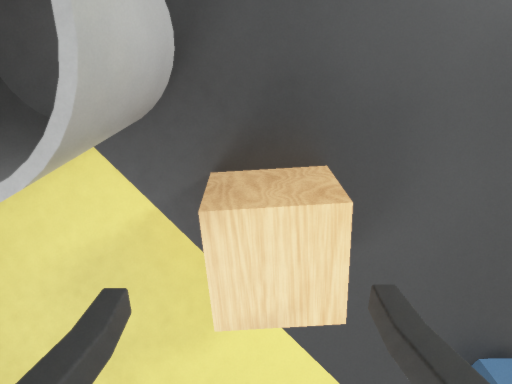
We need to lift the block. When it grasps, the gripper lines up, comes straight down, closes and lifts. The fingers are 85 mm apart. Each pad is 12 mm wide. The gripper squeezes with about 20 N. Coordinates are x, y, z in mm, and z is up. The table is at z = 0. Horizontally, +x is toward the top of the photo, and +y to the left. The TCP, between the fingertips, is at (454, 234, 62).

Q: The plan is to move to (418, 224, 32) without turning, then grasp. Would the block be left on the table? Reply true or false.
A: true

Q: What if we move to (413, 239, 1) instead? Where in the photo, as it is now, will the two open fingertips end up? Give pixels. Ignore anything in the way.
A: (167, 286) and (317, 284)
